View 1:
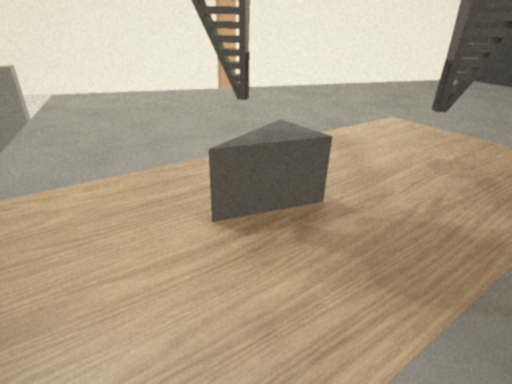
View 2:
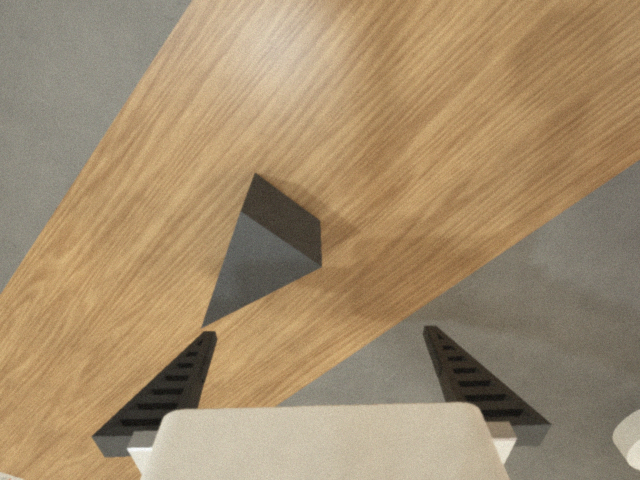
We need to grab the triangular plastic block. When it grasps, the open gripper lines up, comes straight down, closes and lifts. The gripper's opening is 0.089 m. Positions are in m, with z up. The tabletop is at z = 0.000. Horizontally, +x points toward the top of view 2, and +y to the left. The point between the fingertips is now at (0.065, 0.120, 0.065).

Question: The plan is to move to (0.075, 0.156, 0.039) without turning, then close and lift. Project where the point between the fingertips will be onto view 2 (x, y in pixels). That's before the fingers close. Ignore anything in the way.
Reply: (242, 278)

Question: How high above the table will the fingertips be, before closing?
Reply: 0.039 m

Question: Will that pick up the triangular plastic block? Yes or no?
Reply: Yes

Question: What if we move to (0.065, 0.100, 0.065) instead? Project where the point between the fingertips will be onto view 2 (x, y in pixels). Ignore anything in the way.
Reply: (364, 332)

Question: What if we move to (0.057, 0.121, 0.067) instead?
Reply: (316, 349)

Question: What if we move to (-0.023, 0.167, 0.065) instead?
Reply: (235, 445)

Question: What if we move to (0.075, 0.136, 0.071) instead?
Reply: (280, 326)
